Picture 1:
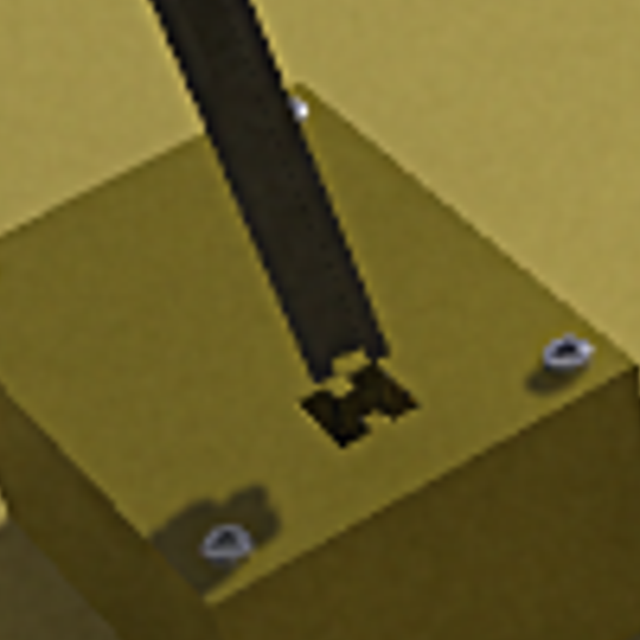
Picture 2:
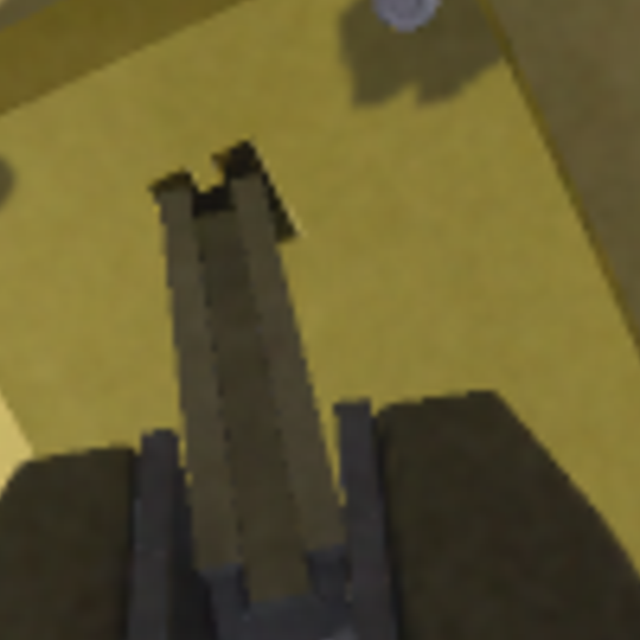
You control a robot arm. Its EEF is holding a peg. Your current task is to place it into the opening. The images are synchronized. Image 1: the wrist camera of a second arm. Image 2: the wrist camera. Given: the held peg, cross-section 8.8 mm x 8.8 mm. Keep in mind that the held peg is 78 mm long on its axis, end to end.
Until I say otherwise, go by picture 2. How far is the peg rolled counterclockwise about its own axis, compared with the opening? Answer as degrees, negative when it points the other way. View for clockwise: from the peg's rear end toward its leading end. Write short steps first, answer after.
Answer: Across its leading end, its midline runs from (173, 239) to (263, 223)
Matched to the opening, that would run from (178, 250) to (259, 211)
So it's rolled about 16° clockwise
Answer: -16
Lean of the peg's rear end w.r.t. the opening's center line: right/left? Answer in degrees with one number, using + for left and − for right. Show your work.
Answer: Leading end at (218, 231)
50 mm back along its center line: (255, 448)
If it were straight, that would be at (205, 477)
The difference has a component of 48.7 px right
At about 14.96 px/mm, that's 48.7 / 14.96 = 3.3 mm
Its rear end leans asin(3.3 / 50) = 4° that way, so its leading end points left
Answer: -4
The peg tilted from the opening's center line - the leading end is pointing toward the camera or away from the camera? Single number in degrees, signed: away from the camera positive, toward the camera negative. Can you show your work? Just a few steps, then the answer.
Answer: If it were straight, the peg would be seen about 19° from end-on
It's seen about 17° from end-on
Its rear end leans 19 - 17 = 2° toward the camera, so its leading end points away from the camera
Answer: +2
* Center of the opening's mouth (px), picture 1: (357, 403)
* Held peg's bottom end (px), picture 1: (343, 348)
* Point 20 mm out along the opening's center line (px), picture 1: (311, 255)
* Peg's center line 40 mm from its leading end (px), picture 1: (216, 39)
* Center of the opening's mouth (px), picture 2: (224, 210)
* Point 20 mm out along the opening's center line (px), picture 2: (221, 290)
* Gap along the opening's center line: 8.4 mm
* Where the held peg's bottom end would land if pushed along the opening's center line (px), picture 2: (220, 199)
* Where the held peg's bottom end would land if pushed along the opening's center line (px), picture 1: (362, 408)
